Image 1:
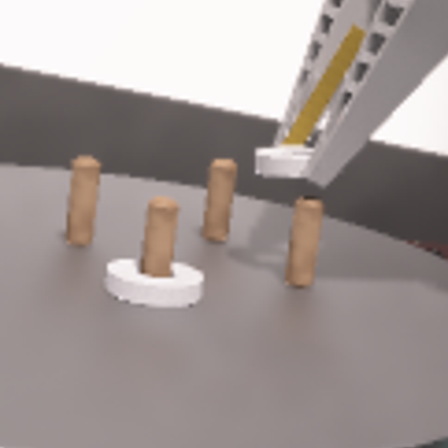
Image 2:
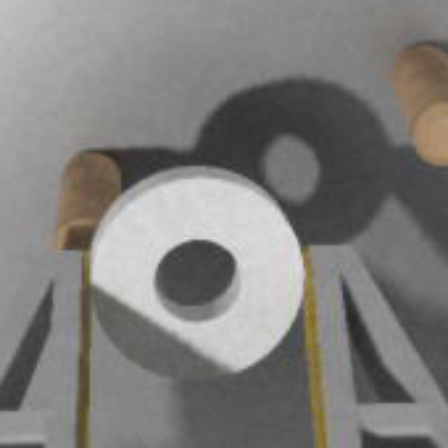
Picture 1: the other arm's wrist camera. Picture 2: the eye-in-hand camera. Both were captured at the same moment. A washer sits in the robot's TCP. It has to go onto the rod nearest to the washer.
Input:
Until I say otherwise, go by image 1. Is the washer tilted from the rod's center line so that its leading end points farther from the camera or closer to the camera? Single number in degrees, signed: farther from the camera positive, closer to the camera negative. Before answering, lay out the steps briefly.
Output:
If it were straight, the washer would be seen about 79° from end-on
It's seen about 82° from end-on
Its rear end leans 82 - 79 = 3° farther from the camera, so its leading end points closer to the camera
Final answer: -3
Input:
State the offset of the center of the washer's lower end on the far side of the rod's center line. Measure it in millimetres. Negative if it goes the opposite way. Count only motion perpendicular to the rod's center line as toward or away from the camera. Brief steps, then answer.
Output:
Image 1: leading end at (298, 171), rod at (310, 198)
Image 2: leading end at (193, 266), rod at (84, 254)
Let g be the gap along the axis, d the offset away from image 1's camera, and s the offset to the right in image 1
s ≈ -3.4 mm
In image 1 it looks 5.4 mm out along the axis: 0.98 g + 0.2 d = 5.4
In image 2 it looks 10.3 mm across the axis (right is positive): 0.98 d - 0.19 s = 10.3
Solving: g = 3.5 mm, d = 9.9 mm
Final answer: 9.9
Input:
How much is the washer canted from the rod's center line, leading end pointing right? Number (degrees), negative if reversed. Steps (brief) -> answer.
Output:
Leading end at (298, 171)
10 mm back along its center line: (299, 127)
If it were straight, that would be at (305, 127)
The difference has a component of 5.5 px left
At about 4.52 px/mm, that's 5.5 / 4.52 = 1.2 mm
Its rear end leans asin(1.2 / 10) = 7° that way, so its leading end points right
Final answer: 7
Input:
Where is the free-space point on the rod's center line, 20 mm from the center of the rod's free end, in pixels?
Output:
(324, 107)
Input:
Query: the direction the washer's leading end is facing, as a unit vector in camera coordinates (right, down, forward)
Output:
[-0.03, 0.98, 0.19]
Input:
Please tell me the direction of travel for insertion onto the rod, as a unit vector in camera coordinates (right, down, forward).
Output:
[-0.15, 0.96, 0.23]
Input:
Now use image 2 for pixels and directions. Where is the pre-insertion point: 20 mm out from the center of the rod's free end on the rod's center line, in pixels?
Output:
(75, 351)
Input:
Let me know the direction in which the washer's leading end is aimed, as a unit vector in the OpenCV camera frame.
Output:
[-0.09, -0.31, 0.95]
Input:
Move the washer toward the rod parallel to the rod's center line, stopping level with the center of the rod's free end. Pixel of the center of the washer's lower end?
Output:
(192, 250)
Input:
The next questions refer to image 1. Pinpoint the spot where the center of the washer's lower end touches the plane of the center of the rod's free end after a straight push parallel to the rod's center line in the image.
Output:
(296, 187)
